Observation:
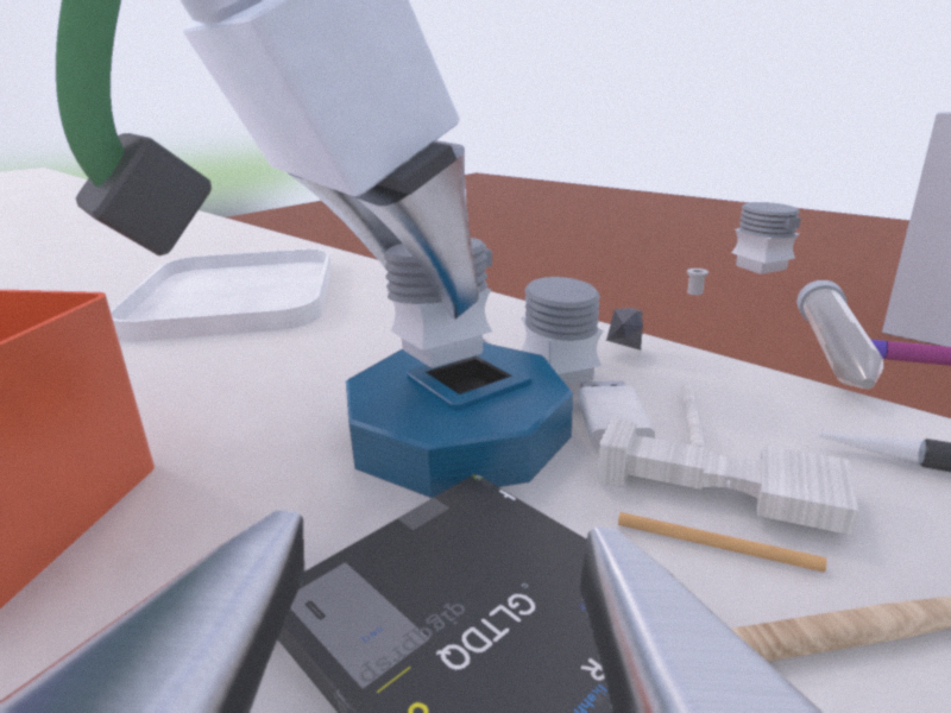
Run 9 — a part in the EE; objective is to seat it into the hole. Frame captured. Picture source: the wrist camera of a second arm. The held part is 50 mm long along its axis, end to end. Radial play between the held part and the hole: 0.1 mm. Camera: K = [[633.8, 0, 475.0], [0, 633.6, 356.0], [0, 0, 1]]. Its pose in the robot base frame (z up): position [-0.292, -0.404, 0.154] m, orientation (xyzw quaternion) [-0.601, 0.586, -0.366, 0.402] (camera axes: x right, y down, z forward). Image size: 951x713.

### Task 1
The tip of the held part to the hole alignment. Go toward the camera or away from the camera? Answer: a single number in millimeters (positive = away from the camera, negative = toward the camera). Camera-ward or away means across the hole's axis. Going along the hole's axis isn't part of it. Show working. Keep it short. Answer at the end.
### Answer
Tip at (442, 352), hole at (468, 373)
Gap along the axis ≈ 8.8 mm
Pushed straight in, it lands at (443, 369)
Its miss has a component of 5.8 px away from the camera
Scale that way ≈ 0.92 px/mm
Offset = 5.8 / 0.92 = 6.3 mm
So: -6.3

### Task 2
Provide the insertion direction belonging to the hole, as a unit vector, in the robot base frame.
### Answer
[0.00, 0.00, -1.00]

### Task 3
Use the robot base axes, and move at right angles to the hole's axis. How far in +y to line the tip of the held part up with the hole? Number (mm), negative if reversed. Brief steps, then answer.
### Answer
Move right ≈ 11.5 mm, along [0.10, -1.00, 0.00]
Move away from the camera ≈ -6.3 mm, along [1.00, 0.10, 0.00]
y: 11.5 × -1.0 + -6.3 × 0.1 = -12.1 mm
So: -12.1

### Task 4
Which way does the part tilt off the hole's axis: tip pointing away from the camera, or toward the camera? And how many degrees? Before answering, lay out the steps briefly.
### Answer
Tip at (442, 352)
20 mm back along its center line: (439, 311)
If it were straight, that would be at (439, 311)
The difference has a component of 0.5 px away from the camera
At about 0.76 px/mm, that's 0.5 / 0.76 = 0.7 mm
Its back end leans asin(0.7 / 20) = 2° that way, so its tip points toward the camera
So: 2° toward

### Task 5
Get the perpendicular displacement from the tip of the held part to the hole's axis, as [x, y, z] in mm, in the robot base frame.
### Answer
[-5.1, -12.0, 0.0]

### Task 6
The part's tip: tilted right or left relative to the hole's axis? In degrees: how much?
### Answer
0°
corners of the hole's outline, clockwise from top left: (427, 371), (475, 356), (510, 375), (459, 393)
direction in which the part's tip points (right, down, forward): [0.04, 0.92, 0.38]
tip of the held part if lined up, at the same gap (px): (467, 356)
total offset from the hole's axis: 13.1 mm
